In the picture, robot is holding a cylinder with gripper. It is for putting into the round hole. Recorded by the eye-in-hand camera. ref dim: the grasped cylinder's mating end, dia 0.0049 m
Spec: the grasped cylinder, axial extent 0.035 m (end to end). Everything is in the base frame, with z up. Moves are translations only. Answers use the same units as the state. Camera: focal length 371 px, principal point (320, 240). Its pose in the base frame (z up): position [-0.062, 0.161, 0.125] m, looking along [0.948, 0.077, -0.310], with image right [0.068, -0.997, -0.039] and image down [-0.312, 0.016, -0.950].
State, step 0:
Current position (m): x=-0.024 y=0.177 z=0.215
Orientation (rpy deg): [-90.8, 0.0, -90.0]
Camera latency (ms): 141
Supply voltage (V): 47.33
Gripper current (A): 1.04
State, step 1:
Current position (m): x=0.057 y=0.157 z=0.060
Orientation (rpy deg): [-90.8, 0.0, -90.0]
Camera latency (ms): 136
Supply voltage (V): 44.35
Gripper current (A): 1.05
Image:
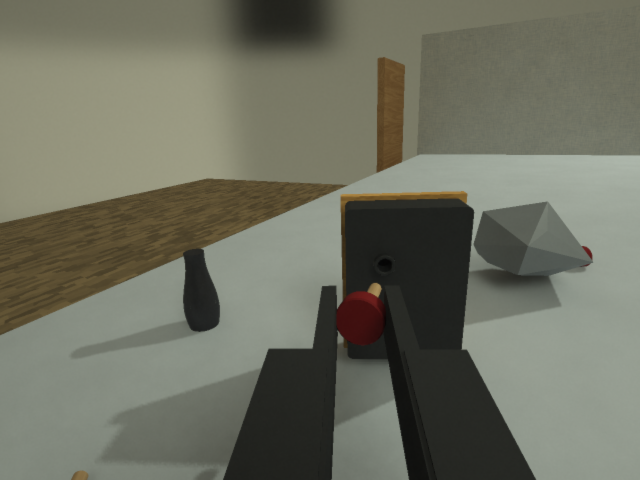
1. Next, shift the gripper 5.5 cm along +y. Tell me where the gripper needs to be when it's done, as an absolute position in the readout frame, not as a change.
x=0.057 y=0.212 z=0.060
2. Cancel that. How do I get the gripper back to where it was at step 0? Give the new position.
x=-0.024 y=0.177 z=0.215
